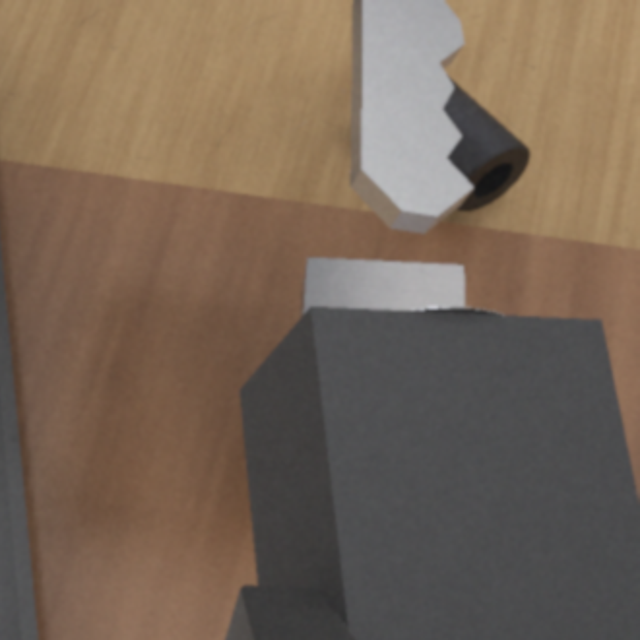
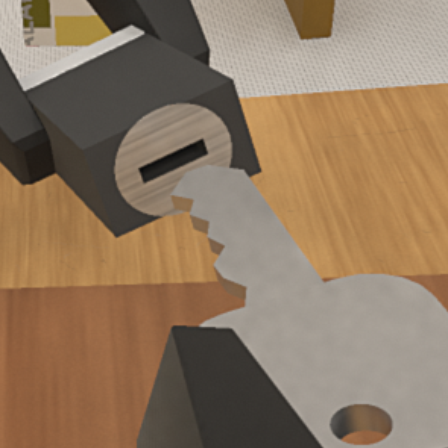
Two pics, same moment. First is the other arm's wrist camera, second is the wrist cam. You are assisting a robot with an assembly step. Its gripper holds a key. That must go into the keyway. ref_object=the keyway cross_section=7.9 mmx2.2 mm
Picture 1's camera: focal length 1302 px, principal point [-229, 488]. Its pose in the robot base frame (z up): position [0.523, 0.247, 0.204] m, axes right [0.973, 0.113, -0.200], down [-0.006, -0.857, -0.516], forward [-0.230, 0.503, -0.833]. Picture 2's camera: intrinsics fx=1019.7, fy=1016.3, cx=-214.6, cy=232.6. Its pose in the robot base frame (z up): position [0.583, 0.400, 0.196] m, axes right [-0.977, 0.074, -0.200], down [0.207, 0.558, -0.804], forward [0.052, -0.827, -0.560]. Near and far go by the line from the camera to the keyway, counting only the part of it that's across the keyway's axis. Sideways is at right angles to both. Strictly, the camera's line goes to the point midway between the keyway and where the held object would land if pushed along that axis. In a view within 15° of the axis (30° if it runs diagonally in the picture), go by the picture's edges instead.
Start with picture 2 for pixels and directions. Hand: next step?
Swing the key's back end 11 degrees up in the image, pivoting on its tip. Shift the key 2.0 mm away from the camera. Then slide it straight in.
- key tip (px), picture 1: [413, 222]
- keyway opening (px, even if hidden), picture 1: [408, 356]
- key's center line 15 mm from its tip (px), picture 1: [410, 57]
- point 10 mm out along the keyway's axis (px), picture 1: [389, 225]
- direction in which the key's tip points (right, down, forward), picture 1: [-0.20, 0.88, -0.43]
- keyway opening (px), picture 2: [173, 161]
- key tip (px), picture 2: [198, 175]
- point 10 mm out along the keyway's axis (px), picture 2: [213, 192]
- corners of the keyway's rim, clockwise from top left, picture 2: [137, 168], [203, 137], [208, 153], [143, 183]
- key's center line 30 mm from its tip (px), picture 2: [312, 356]
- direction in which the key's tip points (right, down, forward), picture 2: [0.04, -0.53, 0.84]
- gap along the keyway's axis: 9.1 mm
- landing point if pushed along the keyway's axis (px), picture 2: [163, 148]
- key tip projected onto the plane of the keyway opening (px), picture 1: [431, 343]
